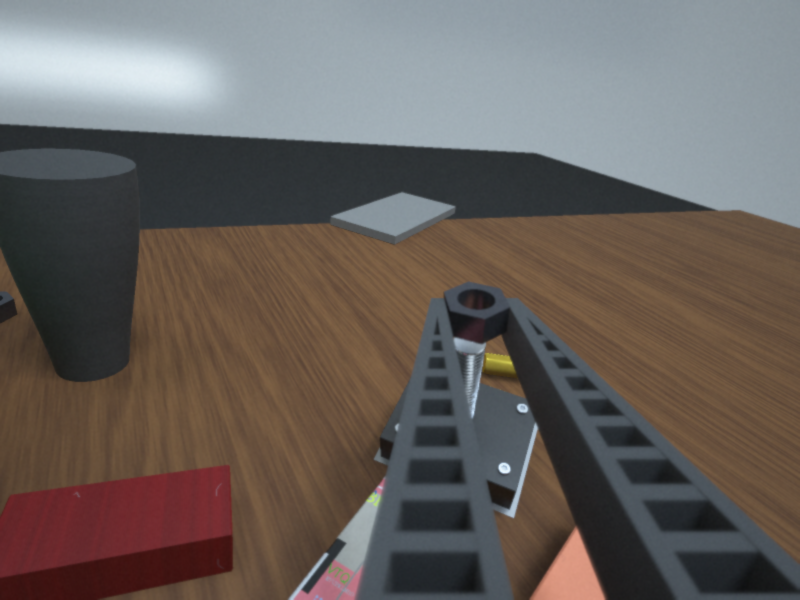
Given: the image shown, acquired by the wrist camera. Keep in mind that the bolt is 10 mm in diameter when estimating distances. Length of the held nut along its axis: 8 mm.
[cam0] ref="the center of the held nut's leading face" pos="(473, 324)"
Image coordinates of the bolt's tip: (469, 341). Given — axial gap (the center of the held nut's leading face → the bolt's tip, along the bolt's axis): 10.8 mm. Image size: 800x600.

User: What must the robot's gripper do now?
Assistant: Swing the held nut's back end 2° right and 11° to the near side, pivoting on its leading end. Shift the held nut 3.1 mm to the far side. Then slide it straight on.
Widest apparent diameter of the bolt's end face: 33 px
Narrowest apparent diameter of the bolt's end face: 24 px
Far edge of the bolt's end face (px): (471, 329)
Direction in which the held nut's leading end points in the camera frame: [0.00, 0.84, 0.54]
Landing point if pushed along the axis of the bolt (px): (470, 349)
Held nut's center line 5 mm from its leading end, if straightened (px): (475, 312)
